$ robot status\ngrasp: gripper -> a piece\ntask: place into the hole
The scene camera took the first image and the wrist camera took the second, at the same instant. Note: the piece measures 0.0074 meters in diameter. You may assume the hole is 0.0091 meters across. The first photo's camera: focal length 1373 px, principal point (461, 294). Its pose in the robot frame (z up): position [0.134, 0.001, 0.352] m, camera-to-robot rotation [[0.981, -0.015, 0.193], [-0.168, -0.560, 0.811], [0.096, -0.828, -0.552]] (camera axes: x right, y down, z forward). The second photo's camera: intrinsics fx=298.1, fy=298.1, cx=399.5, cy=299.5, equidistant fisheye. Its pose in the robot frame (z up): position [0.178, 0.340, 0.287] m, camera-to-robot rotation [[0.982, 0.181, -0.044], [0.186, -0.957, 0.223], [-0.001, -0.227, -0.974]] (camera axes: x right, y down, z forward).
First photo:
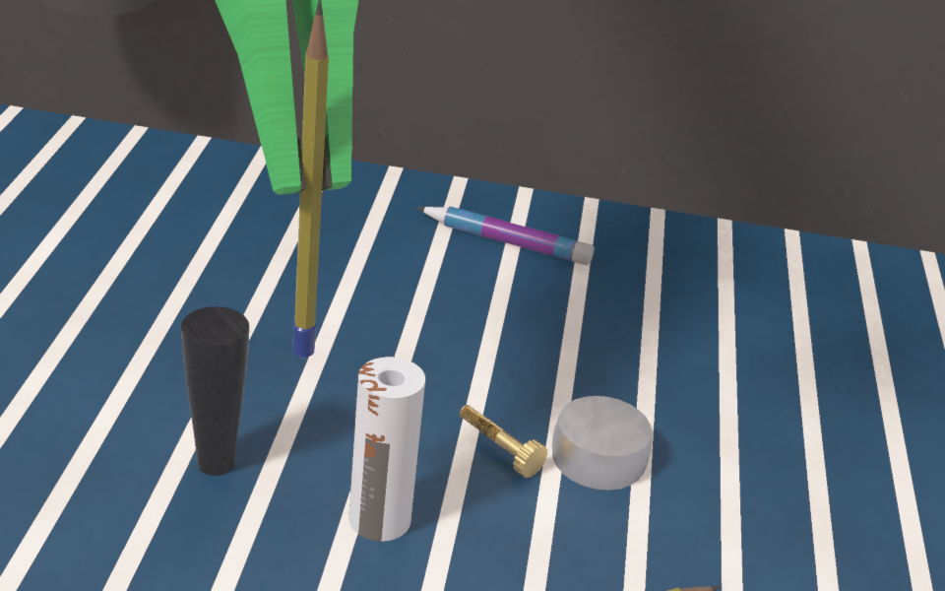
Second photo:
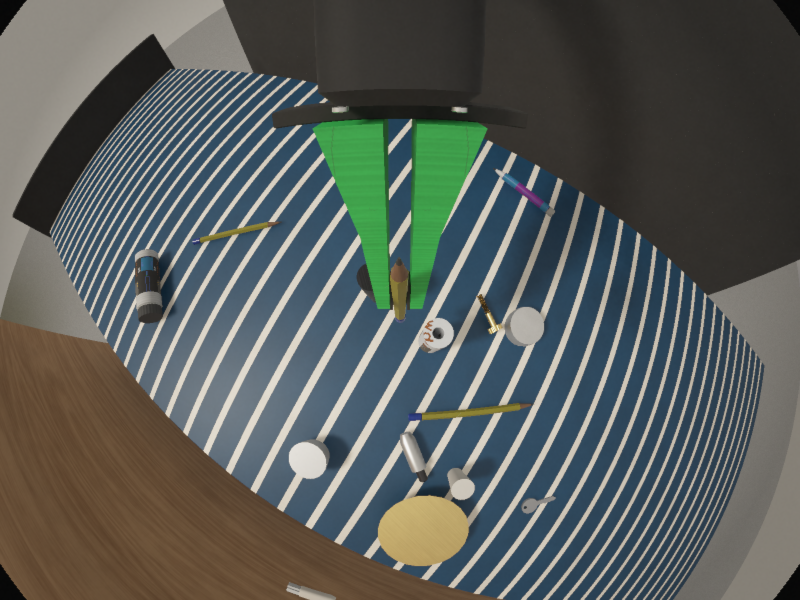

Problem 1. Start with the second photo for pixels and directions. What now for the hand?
Shift the piece 28.7 mm right and 10.3 mm down in the image. Then push it straight in.
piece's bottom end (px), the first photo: (303, 353)
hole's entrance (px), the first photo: (392, 377)
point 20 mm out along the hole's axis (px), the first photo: (396, 329)
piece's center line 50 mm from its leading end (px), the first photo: (309, 228)
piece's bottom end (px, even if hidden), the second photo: (400, 318)
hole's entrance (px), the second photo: (438, 333)
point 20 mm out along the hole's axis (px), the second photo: (442, 329)
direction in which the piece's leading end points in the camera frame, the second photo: [0.00, 0.20, 0.98]
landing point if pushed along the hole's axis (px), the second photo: (400, 319)
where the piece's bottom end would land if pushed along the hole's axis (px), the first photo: (302, 370)
